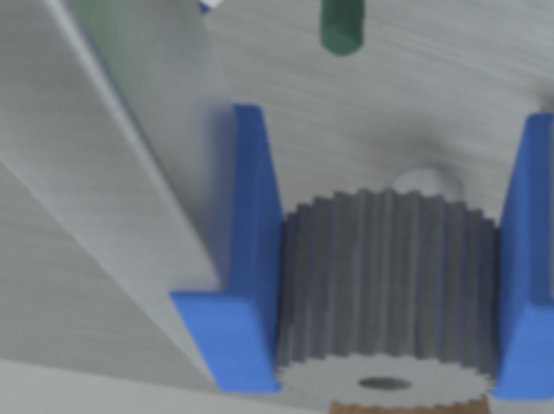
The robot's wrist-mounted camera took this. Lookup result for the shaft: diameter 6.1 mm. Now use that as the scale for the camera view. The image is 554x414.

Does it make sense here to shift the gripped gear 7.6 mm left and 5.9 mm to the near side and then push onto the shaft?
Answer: Not yet. Tilt the gripped gear's rear end 8 degrees to the near side, pivoting on its leading end. Then make that move, and guide it straight on.
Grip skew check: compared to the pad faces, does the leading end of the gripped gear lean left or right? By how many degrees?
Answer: Right, 1 degree
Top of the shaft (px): [341, 45]
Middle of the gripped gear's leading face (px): [391, 235]
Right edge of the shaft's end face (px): [356, 46]
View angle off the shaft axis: 50 degrees
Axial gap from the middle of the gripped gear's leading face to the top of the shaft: 25.3 mm
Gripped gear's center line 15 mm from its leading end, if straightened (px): [389, 336]
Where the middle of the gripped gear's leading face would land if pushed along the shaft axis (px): [394, 76]
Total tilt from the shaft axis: 8 degrees
